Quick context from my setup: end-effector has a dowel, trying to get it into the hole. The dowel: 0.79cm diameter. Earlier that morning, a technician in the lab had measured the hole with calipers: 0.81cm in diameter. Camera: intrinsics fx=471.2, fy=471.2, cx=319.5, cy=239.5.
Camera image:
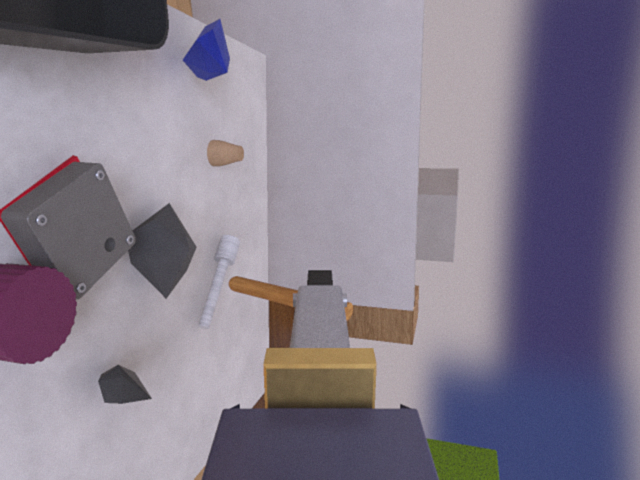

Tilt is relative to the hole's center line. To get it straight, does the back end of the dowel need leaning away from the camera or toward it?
Away from the camera

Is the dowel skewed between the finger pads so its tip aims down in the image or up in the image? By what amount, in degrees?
1° down

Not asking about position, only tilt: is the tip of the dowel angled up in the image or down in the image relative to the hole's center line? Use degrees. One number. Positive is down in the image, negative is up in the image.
-4

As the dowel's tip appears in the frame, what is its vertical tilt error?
Tip tilted up

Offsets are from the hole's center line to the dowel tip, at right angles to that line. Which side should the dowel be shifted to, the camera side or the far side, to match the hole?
The camera side, 5 mm.

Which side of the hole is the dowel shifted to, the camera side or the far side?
The far side, 5 mm.

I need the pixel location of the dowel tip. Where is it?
(230, 282)

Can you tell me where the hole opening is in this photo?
(110, 244)

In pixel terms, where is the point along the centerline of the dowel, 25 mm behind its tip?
(270, 292)

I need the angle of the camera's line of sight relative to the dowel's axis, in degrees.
50

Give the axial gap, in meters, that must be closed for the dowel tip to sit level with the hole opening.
0.075 m

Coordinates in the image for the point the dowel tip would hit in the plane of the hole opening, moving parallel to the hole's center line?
(112, 264)
